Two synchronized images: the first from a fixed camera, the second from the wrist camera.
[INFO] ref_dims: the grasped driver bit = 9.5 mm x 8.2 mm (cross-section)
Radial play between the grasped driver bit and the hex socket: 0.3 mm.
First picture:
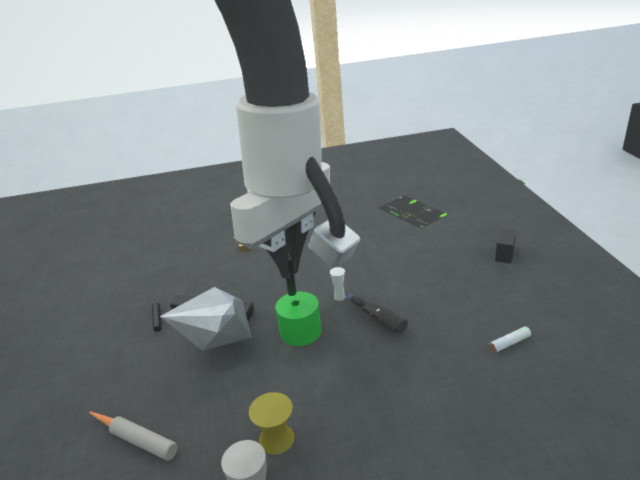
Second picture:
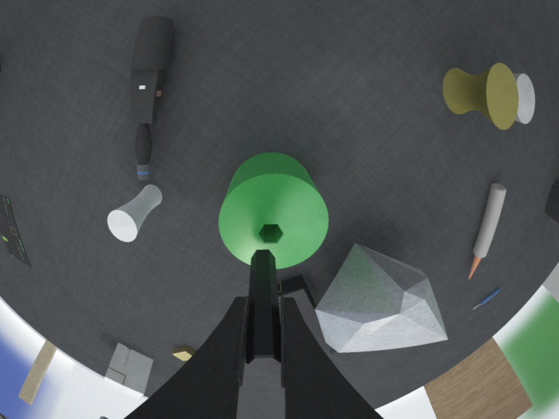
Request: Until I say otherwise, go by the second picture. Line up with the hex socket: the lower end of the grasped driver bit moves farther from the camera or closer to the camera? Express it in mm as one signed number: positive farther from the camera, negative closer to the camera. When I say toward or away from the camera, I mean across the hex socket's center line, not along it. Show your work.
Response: The second picture: tip at (263, 257), hex socket at (270, 234)
The first picture: tip at (292, 294), hex socket at (295, 303)
Let g be the gap along the axis, d the offset away from the second picture's camera, and s the offset to the right in the second picture
s ≈ -3.3 mm
In the second picture it looks 8.9 mm out along the axis: 0.54 g + 0.84 d + 0.03 s = 8.9
In the first picture it looks 9.7 mm out along the axis: 0.79 g + 0.44 d - 0.43 s = 9.7
Solving: g = 7.0 mm, d = 6.2 mm
Final answer: -6.2
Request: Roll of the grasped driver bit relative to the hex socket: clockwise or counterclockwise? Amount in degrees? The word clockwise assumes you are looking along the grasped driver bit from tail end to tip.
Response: 2° counterclockwise
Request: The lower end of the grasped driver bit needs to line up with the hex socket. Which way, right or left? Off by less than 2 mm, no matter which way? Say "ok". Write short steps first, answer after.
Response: Tip at (263, 257), hex socket at (270, 234)
Gap along the axis ≈ 7.1 mm
Pushed straight in, it lands at (263, 246)
Its miss has a component of 8.0 px left
Scale that way ≈ 2.43 px/mm
Offset = 8.0 / 2.43 = 3.3 mm
Final answer: Right
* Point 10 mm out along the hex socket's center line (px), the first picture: (294, 295)
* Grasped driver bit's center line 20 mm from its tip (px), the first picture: (290, 278)
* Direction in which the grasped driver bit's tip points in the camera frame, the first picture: [0.07, 0.85, 0.53]
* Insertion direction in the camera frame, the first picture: [0.09, 0.85, 0.52]
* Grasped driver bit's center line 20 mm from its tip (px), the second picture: (263, 293)
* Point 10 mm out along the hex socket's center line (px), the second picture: (271, 248)
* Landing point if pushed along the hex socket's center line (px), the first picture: (292, 299)
